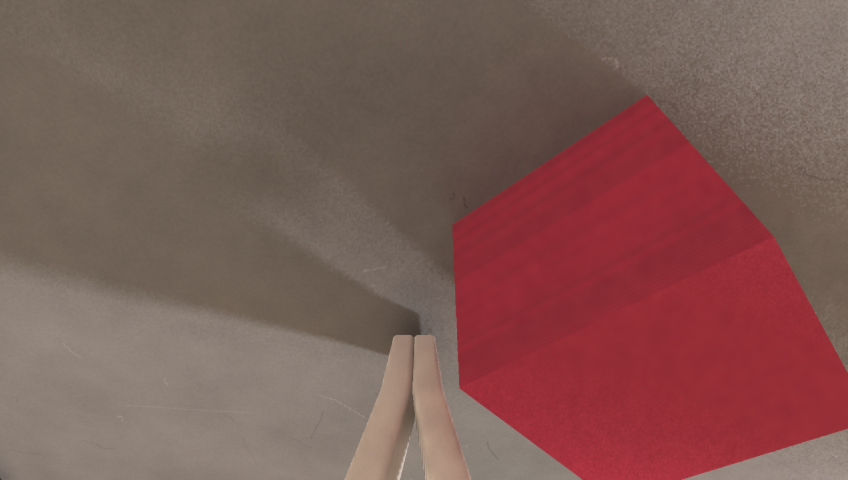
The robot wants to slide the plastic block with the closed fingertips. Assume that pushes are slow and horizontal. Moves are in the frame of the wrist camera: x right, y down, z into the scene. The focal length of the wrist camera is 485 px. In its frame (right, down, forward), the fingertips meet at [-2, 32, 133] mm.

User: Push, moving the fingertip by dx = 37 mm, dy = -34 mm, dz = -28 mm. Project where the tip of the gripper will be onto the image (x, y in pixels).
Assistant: [584, 228]

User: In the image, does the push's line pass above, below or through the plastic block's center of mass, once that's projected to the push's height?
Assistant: Above it

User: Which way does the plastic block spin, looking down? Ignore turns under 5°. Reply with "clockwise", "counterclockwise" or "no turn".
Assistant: clockwise
